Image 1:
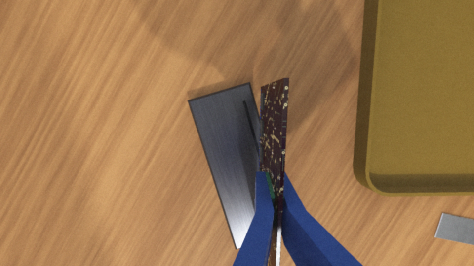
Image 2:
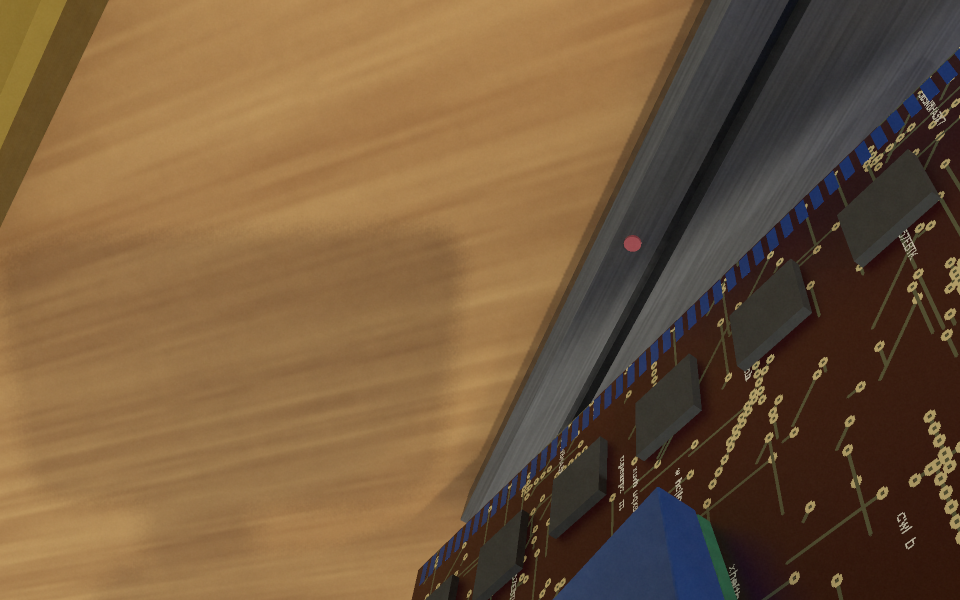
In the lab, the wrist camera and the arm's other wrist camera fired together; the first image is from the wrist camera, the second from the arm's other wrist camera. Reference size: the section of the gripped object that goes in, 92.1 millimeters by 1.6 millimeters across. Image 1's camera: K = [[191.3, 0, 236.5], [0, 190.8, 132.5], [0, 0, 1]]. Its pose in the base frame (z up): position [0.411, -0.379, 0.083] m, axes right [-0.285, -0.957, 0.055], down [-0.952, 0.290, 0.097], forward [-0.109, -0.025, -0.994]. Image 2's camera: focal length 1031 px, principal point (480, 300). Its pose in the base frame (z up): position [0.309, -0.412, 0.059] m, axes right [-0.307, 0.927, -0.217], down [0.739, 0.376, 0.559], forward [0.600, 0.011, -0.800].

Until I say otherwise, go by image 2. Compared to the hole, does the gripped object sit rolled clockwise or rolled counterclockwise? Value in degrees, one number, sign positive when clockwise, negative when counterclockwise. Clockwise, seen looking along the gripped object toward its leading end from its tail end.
16
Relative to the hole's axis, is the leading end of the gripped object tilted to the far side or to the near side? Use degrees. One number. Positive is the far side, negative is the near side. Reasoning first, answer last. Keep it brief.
If it were straight, the gripped object would be seen about 37° from end-on
It's seen about 35° from end-on
Its tail end leans 37 - 35 = 2° to the near side, so its leading end points to the far side
Answer: 2
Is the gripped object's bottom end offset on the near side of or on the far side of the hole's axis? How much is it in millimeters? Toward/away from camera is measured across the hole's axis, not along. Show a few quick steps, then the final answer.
Image 2: leading end at (648, 355), hole at (662, 254)
Image 1: leading end at (260, 161), hole at (262, 165)
Let g be the gap along the axis, d the offset away from image 2's camera, and s the offset to the right in image 2
s ≈ 0.0 mm
In image 2 it looks 11.4 mm out along the axis: 0.53 g + 0.85 d = 11.4
In image 1 it looks -2.8 mm out along the axis: 0.32 g - 0.95 d - 0.02 s = -2.8
Solving: g = 10.9 mm, d = 6.6 mm
Answer: Far side, 6.6 mm
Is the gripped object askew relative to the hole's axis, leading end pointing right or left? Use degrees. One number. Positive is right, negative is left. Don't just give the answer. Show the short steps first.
Leading end at (648, 355)
20 mm back along its center line: (651, 476)
If it were straight, that would be at (630, 480)
The difference has a component of 20.8 px right
At about 10.59 px/mm, that's 20.8 / 10.59 = 2.0 mm
Its tail end leans asin(2.0 / 20) = 6° that way, so its leading end points left
Answer: -6
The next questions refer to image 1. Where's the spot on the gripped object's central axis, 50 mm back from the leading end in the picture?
(276, 207)
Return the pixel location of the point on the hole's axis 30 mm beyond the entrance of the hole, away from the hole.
(273, 180)
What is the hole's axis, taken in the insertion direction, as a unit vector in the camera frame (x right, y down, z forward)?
[-0.06, -0.10, 0.99]
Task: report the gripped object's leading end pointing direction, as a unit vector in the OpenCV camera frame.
[0.00, -0.19, 0.98]
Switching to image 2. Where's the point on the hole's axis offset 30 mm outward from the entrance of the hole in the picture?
(638, 423)
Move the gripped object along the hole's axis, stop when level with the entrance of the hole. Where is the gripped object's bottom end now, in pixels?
(656, 301)
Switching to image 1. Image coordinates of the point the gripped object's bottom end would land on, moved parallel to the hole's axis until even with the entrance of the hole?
(257, 157)
